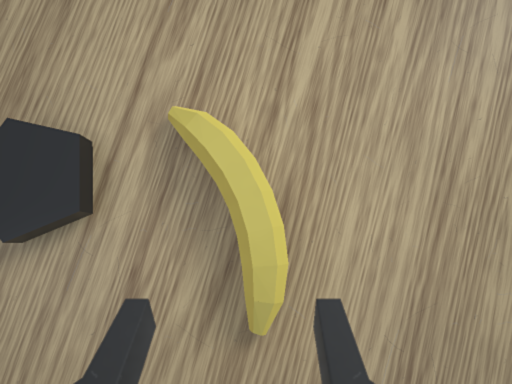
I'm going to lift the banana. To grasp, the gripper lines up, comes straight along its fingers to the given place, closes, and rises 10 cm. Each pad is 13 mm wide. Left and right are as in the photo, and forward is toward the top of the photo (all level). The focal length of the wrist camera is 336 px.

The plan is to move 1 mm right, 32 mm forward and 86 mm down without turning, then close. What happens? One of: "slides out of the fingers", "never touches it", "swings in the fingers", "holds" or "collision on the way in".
holds

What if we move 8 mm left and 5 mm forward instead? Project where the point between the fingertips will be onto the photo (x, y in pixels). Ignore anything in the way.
[206, 295]
